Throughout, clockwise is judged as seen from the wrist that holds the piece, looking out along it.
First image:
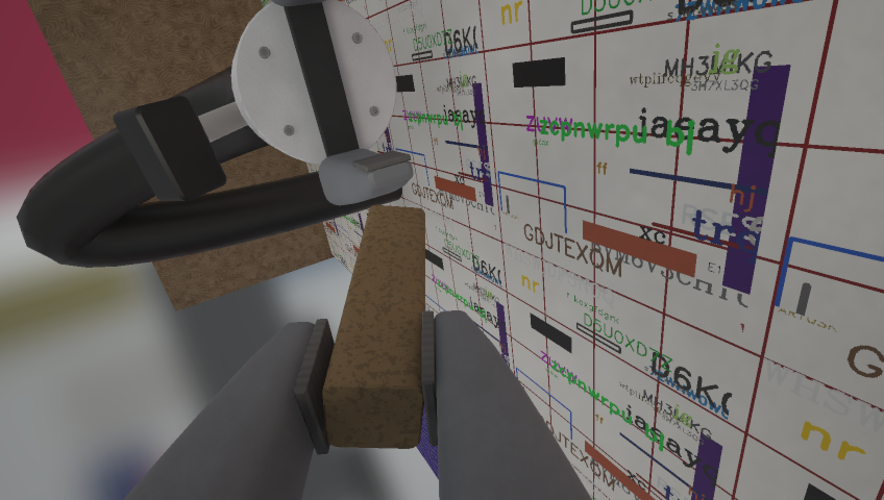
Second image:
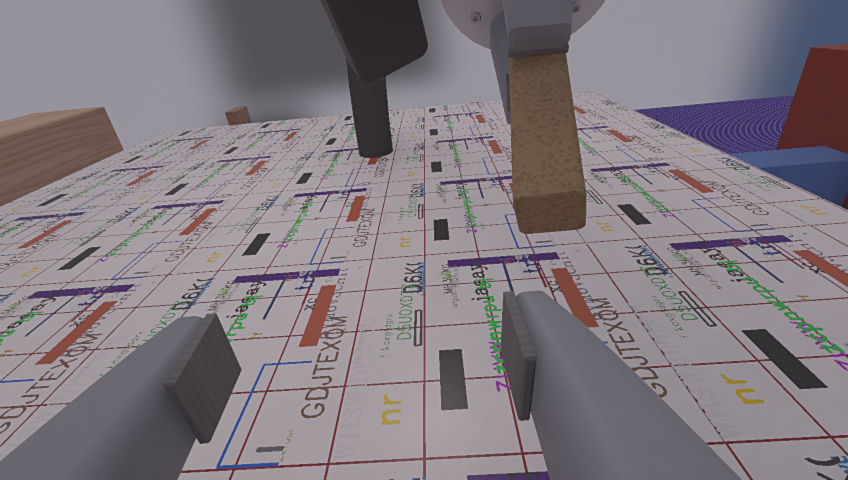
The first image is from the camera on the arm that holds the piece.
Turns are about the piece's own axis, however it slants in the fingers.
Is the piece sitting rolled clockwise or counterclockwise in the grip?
clockwise

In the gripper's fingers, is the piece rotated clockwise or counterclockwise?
clockwise
